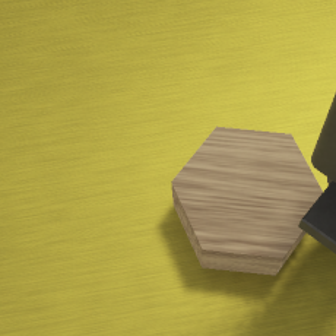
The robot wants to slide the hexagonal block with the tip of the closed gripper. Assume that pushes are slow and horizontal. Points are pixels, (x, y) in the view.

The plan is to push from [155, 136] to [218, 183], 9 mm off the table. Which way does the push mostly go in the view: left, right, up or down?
right

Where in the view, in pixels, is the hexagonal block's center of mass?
[246, 201]

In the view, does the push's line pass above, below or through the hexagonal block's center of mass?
Through it

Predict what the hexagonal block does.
It slides along with almost no turn.
